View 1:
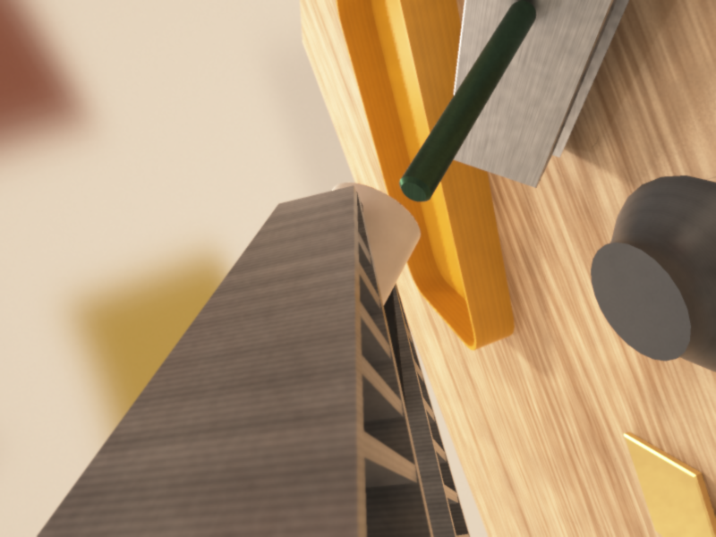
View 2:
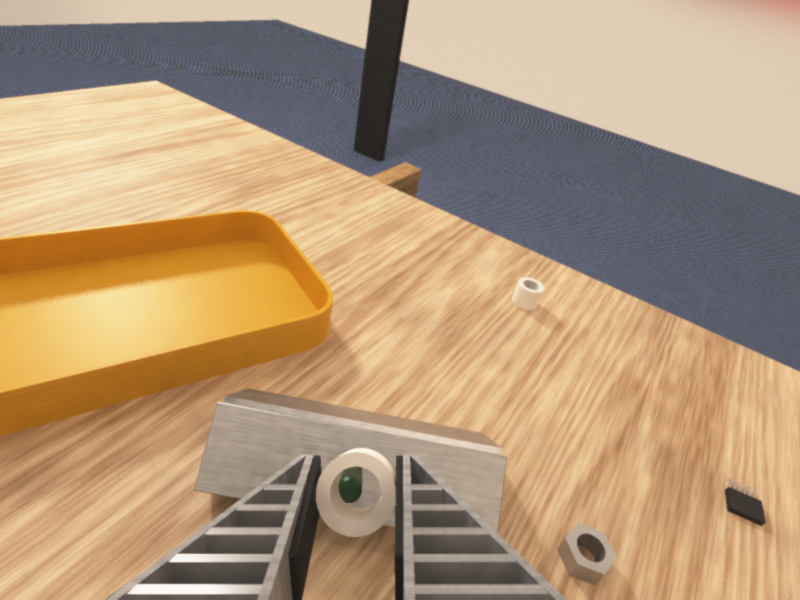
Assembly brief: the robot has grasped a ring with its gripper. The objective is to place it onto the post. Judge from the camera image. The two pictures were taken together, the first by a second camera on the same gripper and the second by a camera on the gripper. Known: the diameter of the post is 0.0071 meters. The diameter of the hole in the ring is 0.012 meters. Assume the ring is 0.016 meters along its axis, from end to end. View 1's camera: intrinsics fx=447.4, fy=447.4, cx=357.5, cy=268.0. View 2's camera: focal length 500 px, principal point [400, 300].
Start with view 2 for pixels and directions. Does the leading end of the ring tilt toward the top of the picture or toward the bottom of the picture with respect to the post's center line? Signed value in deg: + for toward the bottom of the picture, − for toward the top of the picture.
0

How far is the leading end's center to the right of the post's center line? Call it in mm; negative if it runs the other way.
3

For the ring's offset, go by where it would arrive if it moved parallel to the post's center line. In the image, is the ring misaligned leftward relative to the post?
No

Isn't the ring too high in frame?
Yes

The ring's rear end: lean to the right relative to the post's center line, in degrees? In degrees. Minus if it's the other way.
-4

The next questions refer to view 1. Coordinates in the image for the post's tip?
[413, 192]

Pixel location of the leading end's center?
[375, 214]

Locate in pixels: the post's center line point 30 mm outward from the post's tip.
[336, 317]

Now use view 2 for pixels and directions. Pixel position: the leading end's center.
[361, 484]

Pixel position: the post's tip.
[349, 490]

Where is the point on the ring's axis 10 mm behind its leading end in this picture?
[357, 490]

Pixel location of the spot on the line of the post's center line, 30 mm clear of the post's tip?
[345, 509]

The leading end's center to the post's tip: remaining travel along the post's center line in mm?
10 mm

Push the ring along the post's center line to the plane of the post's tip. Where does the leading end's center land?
[361, 480]

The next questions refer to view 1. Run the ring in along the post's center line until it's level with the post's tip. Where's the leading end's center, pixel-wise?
[399, 178]

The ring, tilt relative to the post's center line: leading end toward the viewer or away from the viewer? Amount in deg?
toward, 4°

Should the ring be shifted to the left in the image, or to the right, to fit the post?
It should be shifted to the right.
